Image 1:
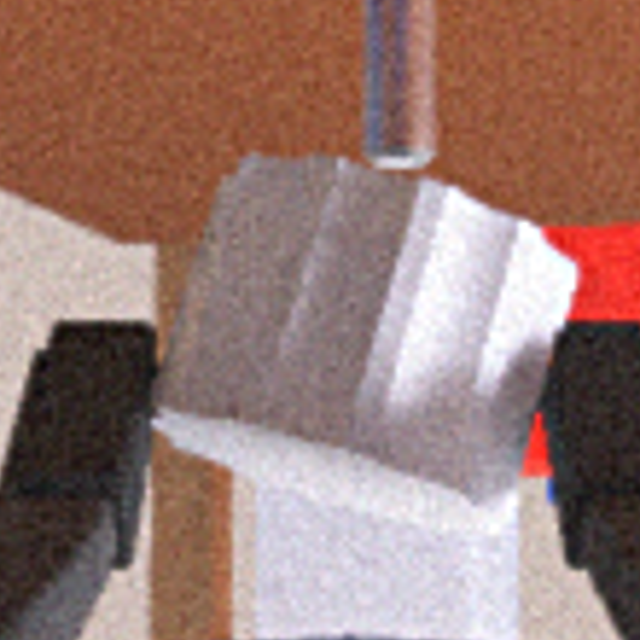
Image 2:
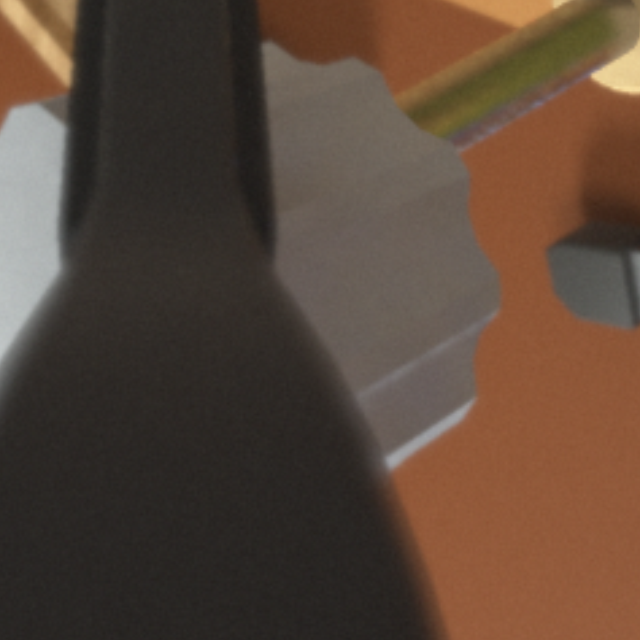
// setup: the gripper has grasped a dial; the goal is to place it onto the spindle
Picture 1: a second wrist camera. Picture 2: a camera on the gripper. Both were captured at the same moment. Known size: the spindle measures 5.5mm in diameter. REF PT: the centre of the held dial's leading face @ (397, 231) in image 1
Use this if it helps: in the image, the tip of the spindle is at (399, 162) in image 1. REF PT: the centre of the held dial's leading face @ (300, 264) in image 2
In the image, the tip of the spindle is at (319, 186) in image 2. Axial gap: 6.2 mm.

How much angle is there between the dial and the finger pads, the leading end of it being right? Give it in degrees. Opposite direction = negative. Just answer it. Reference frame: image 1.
17

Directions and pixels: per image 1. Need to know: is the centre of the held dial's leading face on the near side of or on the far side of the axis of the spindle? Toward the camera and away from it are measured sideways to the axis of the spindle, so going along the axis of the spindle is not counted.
near side

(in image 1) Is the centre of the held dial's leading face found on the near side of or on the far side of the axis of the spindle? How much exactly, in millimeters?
near side, 4.7 mm

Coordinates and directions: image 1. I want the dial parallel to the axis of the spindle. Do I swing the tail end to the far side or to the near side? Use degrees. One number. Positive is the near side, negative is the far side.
-8

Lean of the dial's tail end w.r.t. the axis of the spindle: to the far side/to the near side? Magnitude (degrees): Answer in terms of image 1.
near side, 8°

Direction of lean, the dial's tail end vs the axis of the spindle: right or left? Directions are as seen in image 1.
left

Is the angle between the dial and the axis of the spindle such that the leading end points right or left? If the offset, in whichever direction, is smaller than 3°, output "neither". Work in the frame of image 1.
right

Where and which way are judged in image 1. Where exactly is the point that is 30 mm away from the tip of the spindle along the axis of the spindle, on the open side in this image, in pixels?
(400, 558)

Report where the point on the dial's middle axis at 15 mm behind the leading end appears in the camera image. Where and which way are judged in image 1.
(339, 424)

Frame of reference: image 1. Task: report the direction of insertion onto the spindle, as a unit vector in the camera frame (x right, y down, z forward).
[0.00, -0.99, 0.14]

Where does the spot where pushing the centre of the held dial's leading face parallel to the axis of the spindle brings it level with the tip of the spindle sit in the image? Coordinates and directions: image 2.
(372, 221)

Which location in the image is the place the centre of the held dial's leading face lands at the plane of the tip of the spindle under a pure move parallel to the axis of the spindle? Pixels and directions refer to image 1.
(397, 149)

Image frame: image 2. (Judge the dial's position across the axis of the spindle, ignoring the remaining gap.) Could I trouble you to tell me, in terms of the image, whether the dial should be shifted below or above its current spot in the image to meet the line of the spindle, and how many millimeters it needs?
Above, 3.6 mm

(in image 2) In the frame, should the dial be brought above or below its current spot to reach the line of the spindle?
Above
